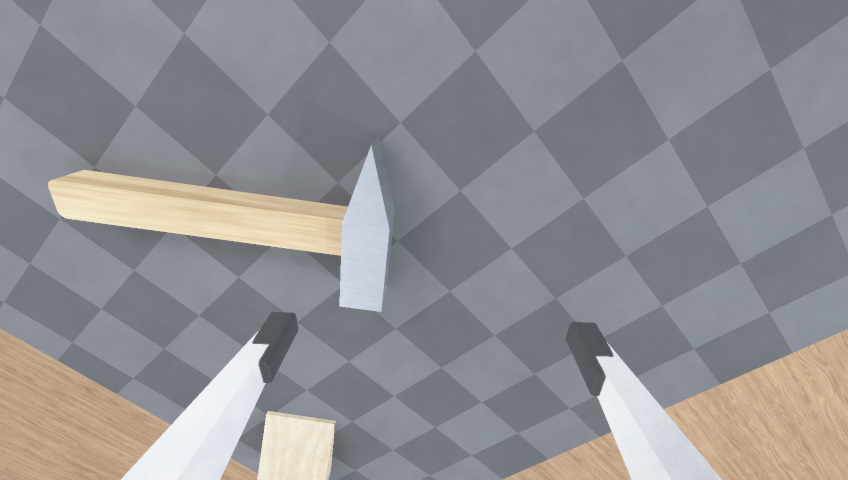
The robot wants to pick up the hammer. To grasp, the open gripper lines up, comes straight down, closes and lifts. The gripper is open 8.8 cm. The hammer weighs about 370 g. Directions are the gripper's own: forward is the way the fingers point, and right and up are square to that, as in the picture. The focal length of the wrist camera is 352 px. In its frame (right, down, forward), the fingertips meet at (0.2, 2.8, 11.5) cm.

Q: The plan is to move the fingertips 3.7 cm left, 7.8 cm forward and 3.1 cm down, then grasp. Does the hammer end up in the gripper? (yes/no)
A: yes

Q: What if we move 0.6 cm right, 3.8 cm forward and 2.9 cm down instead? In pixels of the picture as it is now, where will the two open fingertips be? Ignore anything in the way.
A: (349, 315) and (540, 322)

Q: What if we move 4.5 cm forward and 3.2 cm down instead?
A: (340, 310) and (523, 316)

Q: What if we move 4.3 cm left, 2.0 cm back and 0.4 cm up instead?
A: (117, 351) and (434, 363)

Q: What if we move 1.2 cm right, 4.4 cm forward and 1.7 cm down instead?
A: (362, 288) and (554, 294)
